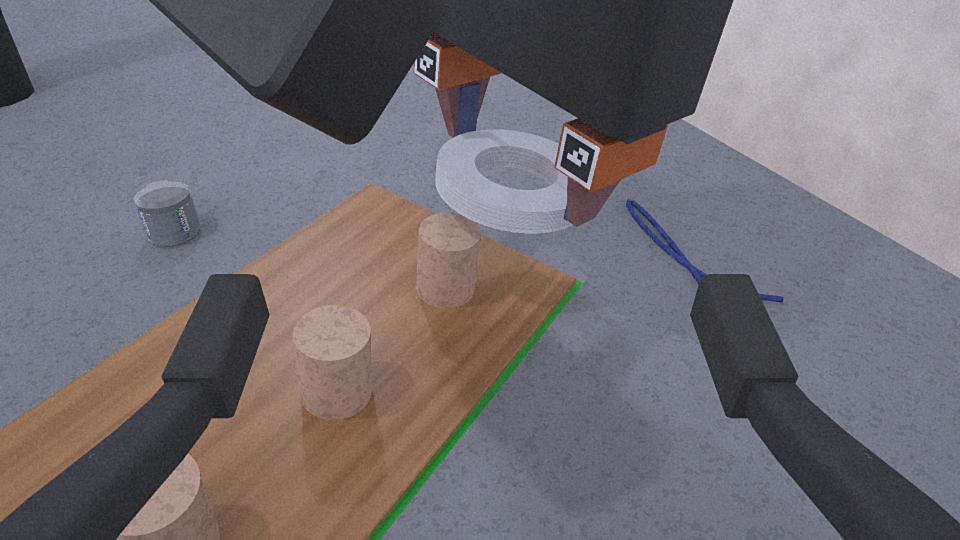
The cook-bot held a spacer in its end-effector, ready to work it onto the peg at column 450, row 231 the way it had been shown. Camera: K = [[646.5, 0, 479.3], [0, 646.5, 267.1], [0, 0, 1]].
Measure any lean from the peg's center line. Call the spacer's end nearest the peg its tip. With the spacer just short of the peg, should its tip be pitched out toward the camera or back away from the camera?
Back away from the camera
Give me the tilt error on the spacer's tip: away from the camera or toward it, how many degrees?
Toward the camera, 3°
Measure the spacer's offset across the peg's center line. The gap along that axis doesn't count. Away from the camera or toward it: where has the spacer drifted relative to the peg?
Away from it
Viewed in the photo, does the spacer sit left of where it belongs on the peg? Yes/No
No
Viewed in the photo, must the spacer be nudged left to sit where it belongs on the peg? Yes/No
Yes
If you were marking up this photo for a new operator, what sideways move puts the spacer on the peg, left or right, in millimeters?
Left, 22.4 mm
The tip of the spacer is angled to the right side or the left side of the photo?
It is angled to the left side.
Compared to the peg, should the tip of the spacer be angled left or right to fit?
Right.
